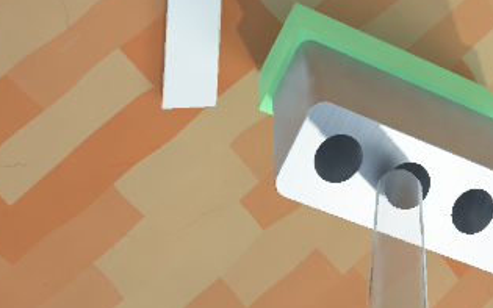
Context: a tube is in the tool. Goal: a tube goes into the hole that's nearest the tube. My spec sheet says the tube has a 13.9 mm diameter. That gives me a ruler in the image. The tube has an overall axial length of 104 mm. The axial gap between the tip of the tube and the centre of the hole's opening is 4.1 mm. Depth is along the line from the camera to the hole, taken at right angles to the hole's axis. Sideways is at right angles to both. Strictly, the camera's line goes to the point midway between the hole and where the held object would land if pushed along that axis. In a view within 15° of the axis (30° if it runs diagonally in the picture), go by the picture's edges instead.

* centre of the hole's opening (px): [407, 185]
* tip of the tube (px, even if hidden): [399, 190]
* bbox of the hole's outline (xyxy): [384, 162, 430, 209]
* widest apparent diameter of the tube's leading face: 41 px
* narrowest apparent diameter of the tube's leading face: 41 px
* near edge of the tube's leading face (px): [391, 171]
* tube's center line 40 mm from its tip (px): [397, 287]
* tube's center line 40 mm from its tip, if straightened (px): [437, 286]
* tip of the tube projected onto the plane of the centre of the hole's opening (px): [396, 182]

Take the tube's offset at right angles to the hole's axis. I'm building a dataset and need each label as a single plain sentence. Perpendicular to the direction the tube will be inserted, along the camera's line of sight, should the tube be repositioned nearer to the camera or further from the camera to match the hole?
It should be repositioned further from the camera.

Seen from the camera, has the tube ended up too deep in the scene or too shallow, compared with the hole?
Too shallow

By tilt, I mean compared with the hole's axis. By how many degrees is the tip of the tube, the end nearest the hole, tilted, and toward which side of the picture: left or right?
12° to the right

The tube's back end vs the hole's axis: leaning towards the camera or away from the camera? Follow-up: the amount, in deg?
towards, 6°

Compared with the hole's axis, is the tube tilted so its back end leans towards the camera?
yes
